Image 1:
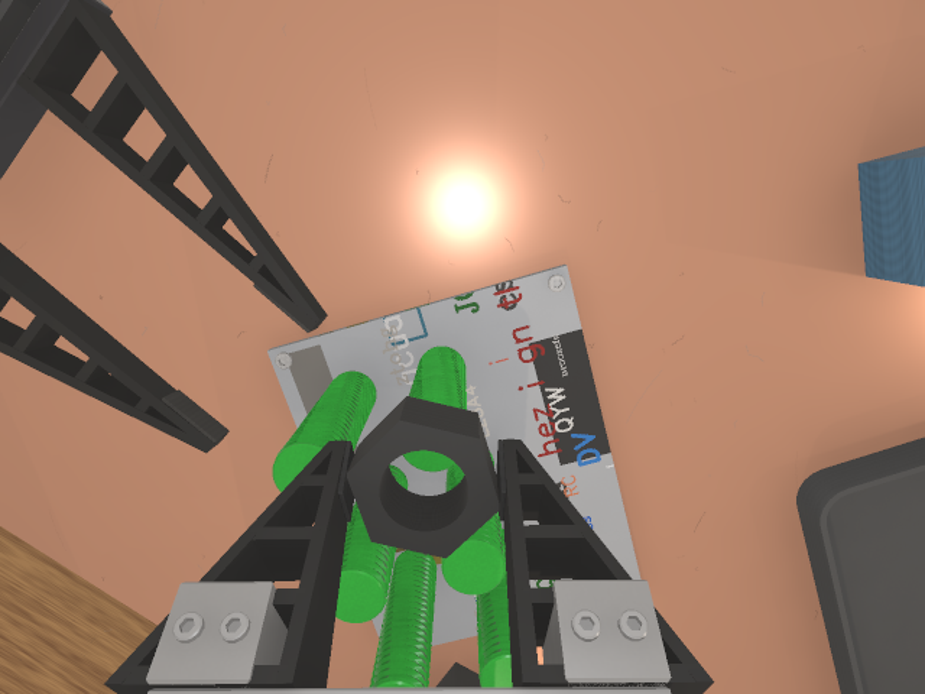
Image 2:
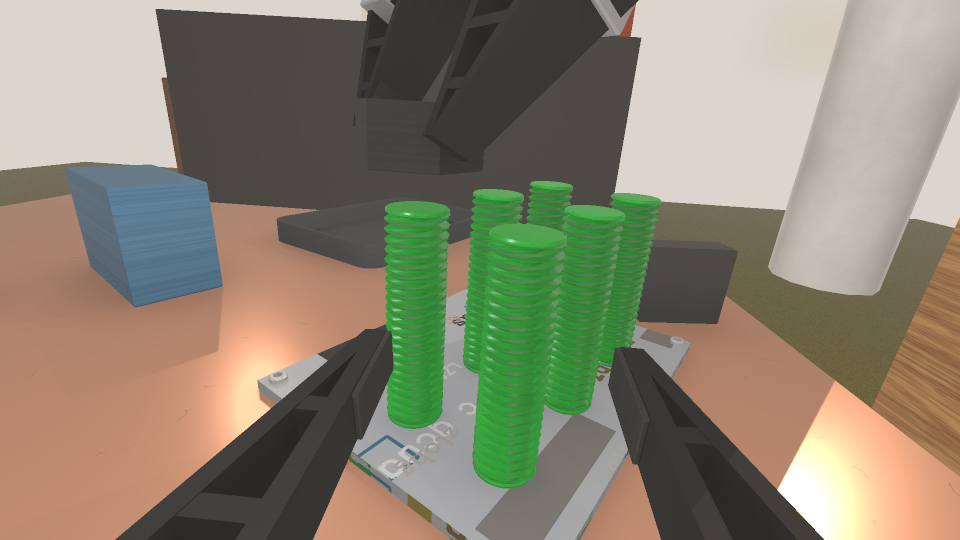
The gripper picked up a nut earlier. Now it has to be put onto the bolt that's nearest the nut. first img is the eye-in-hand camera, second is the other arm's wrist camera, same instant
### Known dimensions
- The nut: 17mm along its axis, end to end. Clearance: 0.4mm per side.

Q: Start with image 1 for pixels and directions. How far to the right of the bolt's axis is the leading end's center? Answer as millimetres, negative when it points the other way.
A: 0

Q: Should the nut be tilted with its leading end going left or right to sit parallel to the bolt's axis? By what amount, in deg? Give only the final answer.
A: 0 degrees

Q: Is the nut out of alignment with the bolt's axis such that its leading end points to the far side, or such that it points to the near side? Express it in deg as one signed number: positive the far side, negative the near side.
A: 0
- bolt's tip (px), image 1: (432, 441)
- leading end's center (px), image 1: (428, 459)
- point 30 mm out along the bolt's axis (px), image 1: (425, 494)
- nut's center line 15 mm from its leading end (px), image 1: (424, 487)
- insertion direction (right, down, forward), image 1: [0.01, -0.27, 0.96]
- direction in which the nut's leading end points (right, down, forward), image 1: [0.01, -0.27, 0.96]
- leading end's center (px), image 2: (418, 166)
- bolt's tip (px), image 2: (417, 206)
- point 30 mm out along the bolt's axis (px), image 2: (419, 98)
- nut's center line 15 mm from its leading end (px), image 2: (419, 110)
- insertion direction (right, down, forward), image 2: [-0.06, 0.94, 0.35]
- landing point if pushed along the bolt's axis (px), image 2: (418, 207)
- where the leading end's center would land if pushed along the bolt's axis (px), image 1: (430, 441)

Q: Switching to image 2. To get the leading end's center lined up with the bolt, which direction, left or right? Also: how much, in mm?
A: 0 mm
